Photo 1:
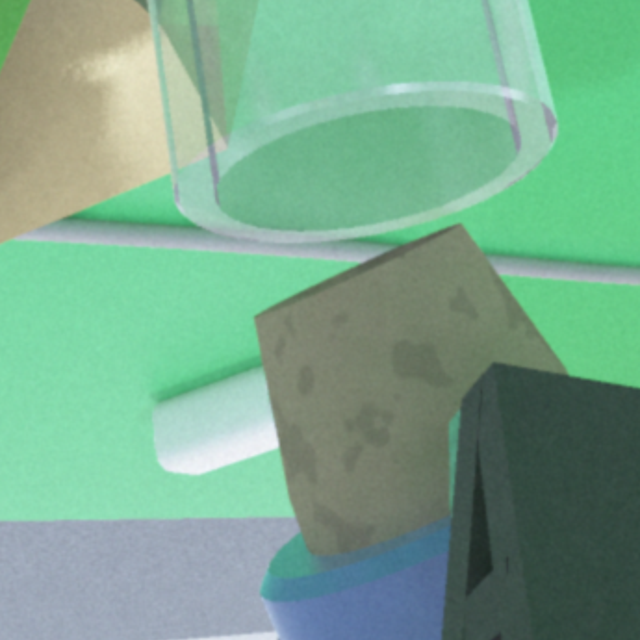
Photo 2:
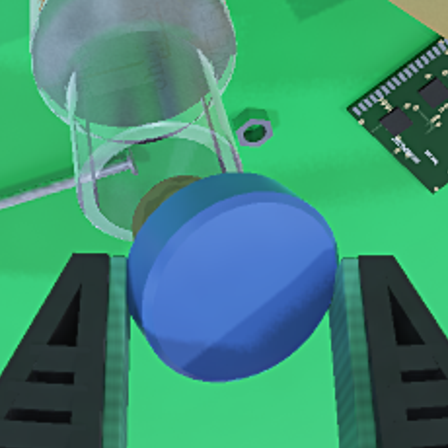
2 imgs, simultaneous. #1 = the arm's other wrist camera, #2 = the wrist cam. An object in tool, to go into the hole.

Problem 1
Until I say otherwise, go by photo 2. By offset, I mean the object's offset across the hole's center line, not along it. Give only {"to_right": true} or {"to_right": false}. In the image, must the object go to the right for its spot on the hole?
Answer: {"to_right": false}
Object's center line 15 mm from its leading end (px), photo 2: [220, 266]
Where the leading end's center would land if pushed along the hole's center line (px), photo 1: [342, 184]
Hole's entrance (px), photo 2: [161, 188]
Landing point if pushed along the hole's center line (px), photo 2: [172, 193]
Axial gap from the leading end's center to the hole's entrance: 5.9 mm
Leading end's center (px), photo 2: [179, 221]
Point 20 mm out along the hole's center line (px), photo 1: [428, 478]
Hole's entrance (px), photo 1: [370, 173]
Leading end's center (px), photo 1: [358, 269]
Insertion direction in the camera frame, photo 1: [-0.21, -0.88, 0.43]
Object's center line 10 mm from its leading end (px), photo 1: [421, 413]
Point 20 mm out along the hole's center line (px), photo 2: [183, 291]
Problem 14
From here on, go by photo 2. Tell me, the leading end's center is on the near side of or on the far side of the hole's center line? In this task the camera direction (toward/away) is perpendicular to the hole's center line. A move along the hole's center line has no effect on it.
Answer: Far side
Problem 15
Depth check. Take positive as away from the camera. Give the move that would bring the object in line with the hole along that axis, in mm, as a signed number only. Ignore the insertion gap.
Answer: -1.5
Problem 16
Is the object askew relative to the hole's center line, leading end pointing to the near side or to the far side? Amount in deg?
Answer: Far side, 19°
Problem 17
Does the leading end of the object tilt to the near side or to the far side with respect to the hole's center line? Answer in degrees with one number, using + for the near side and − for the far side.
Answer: -19
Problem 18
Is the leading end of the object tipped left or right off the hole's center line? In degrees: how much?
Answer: Left, 15°
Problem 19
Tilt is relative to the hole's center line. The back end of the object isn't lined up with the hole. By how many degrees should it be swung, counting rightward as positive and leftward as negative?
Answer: -15°
